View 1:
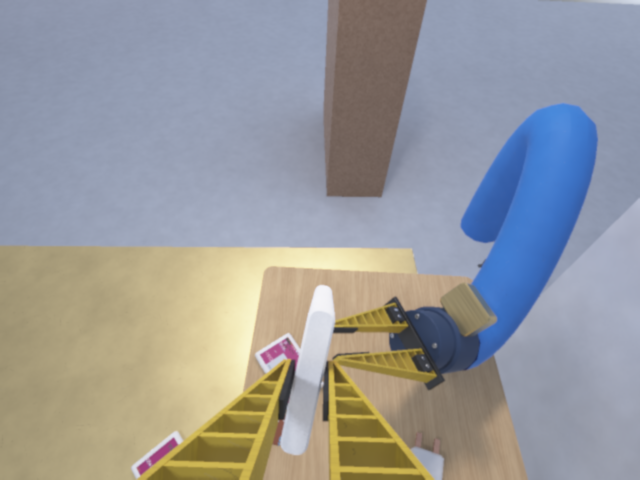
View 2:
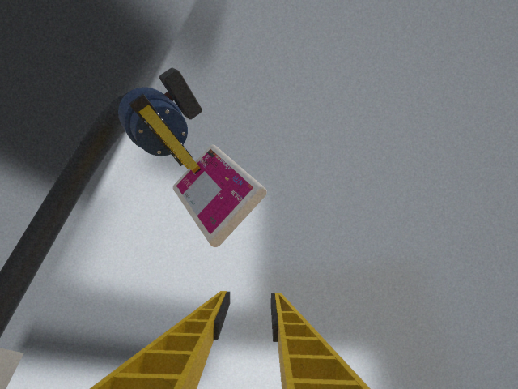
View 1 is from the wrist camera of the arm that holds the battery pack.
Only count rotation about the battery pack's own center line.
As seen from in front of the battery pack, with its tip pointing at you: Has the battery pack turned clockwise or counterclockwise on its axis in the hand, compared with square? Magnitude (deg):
11 degrees counterclockwise

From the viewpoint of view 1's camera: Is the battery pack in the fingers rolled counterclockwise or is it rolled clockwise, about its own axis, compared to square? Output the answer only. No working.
Clockwise

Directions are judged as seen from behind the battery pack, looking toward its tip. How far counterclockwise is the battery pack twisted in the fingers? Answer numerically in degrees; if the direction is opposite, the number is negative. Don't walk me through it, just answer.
-11

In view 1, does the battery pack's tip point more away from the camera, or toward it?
Away

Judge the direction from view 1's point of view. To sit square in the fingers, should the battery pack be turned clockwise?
No
